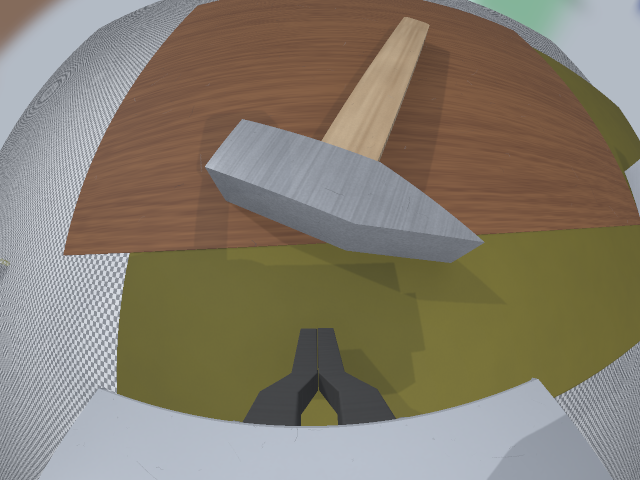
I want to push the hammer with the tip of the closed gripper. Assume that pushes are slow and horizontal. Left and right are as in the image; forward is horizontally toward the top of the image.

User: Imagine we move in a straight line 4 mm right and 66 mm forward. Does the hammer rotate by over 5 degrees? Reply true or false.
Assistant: false

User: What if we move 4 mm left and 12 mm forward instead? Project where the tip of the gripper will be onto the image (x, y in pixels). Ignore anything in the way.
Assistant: (308, 309)

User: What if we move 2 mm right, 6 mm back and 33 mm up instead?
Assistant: (324, 362)

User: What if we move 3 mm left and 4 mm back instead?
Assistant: (308, 346)

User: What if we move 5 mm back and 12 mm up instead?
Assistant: (317, 351)
